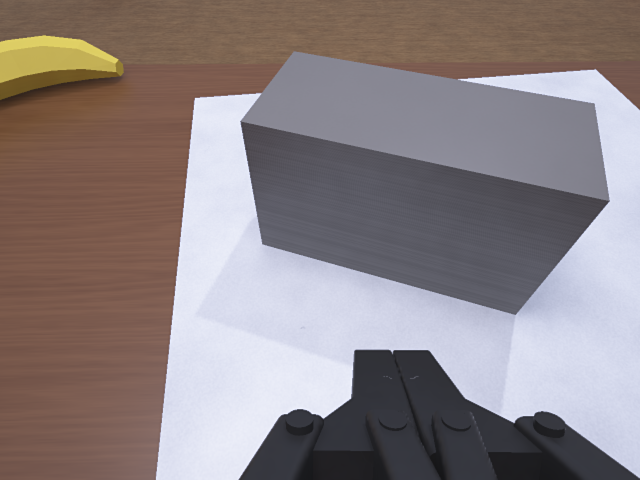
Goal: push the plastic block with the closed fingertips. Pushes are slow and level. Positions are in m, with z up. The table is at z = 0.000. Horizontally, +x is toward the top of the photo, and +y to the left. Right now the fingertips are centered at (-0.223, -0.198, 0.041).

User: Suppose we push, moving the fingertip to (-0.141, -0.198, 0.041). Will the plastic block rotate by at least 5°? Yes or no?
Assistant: Yes

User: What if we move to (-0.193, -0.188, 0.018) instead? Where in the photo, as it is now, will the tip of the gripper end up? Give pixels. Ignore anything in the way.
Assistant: (340, 321)

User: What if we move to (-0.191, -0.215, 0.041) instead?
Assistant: (435, 279)
